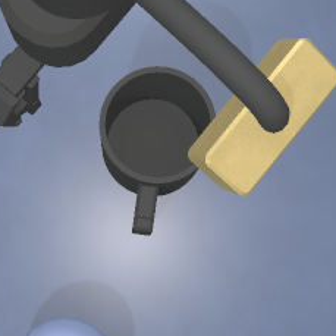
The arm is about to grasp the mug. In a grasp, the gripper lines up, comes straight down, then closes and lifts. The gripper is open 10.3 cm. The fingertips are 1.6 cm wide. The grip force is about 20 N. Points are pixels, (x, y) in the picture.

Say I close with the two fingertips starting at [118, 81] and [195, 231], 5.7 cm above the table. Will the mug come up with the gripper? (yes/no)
yes
